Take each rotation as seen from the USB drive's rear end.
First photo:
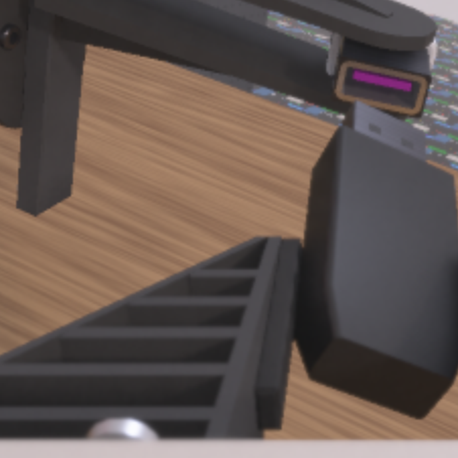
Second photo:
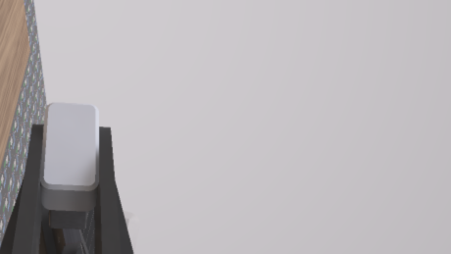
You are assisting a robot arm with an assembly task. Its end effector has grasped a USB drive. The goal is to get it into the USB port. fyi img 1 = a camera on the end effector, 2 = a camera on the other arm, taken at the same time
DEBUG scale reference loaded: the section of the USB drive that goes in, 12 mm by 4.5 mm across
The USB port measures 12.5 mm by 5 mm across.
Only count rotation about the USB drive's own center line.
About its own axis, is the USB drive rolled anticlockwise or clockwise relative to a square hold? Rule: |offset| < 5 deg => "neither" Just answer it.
clockwise

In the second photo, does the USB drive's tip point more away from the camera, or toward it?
toward
